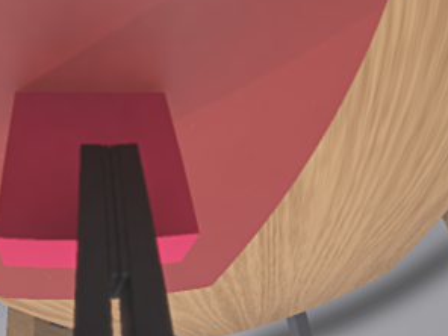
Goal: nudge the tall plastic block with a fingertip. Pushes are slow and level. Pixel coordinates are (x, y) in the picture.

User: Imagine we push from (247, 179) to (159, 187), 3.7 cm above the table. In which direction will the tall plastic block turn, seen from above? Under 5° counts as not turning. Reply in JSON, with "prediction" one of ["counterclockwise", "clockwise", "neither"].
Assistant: {"prediction": "neither"}
